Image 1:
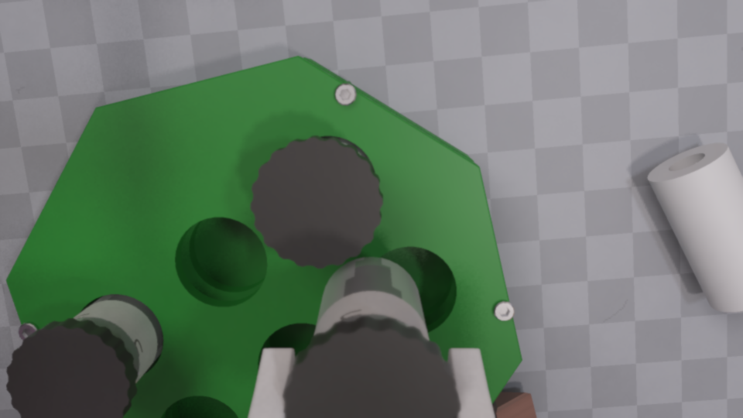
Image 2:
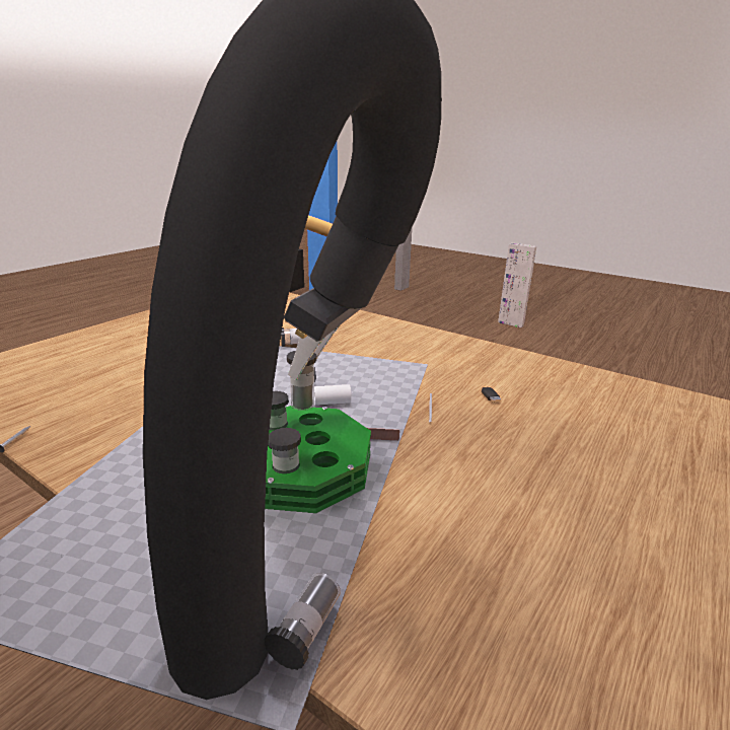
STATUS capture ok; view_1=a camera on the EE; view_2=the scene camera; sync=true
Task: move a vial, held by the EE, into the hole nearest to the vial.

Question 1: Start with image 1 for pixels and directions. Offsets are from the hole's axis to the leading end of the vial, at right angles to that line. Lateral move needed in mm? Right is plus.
11.7 mm

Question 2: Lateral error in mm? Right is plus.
-11.7 mm

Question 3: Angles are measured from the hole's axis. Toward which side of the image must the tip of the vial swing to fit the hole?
Right

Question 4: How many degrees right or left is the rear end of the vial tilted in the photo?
2° right.

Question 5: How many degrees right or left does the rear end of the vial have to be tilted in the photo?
2° left.

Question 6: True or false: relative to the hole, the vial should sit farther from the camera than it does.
True
